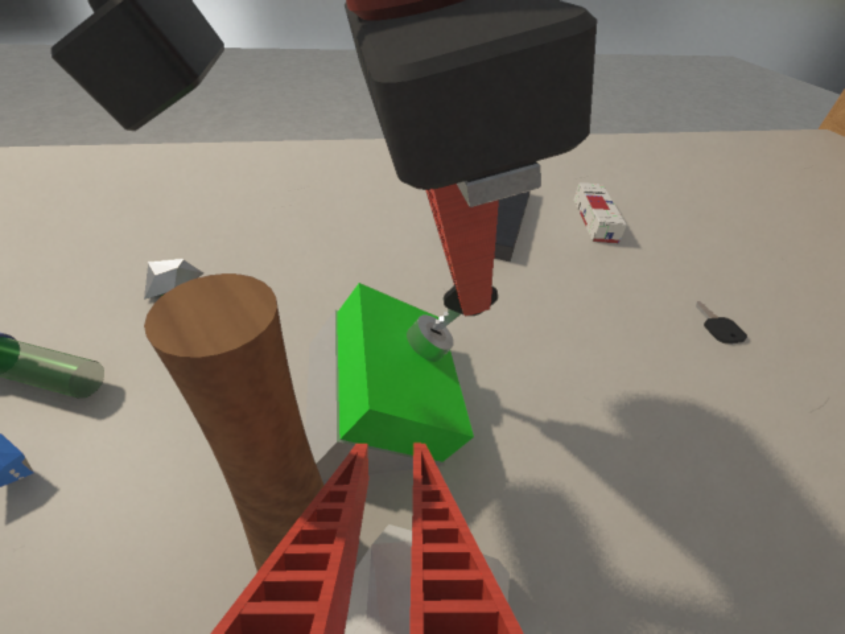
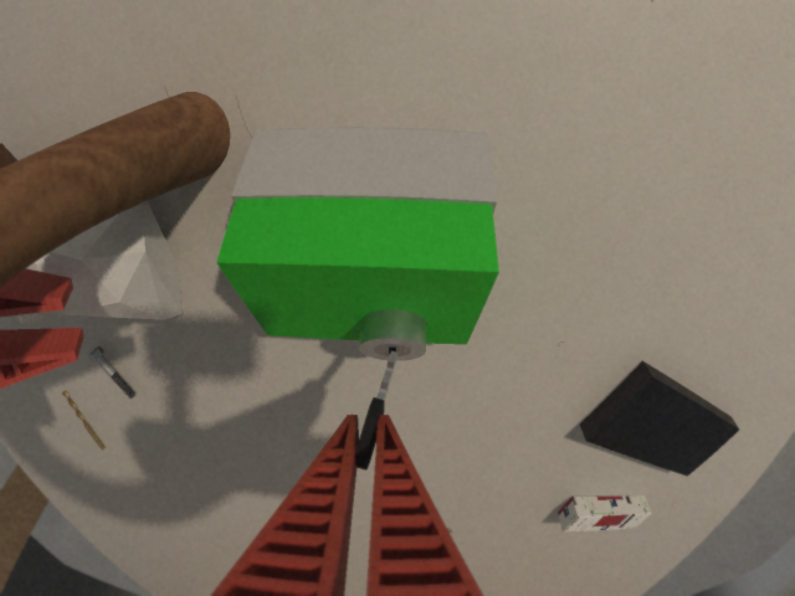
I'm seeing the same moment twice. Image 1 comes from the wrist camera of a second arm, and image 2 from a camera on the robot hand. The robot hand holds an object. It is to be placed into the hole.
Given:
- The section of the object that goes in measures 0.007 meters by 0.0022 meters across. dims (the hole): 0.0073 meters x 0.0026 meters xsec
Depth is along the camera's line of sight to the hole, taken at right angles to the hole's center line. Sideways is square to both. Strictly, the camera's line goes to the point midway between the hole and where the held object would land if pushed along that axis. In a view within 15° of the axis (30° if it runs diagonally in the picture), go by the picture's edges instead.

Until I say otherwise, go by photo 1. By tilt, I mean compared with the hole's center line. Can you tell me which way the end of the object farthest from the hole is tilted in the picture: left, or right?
Right

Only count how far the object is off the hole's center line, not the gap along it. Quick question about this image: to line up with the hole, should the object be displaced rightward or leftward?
It should be displaced rightward.

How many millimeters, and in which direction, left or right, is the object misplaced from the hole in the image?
2 mm, left

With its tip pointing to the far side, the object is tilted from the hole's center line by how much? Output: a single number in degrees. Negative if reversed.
11.9

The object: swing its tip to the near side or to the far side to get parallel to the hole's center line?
Near side
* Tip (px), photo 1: (434, 327)
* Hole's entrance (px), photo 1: (436, 331)
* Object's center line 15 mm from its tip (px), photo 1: (452, 313)
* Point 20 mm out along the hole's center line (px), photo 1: (460, 306)
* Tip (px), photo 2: (394, 352)
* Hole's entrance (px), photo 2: (392, 350)
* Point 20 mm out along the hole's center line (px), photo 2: (389, 407)
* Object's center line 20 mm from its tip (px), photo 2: (378, 407)
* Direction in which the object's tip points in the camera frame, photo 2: [0.26, -0.84, 0.48]
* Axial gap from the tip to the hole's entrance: 2 mm
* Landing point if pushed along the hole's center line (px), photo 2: (394, 348)
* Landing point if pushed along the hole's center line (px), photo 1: (432, 329)

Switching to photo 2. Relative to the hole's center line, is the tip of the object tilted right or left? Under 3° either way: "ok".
Right

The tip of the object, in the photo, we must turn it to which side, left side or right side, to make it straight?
left
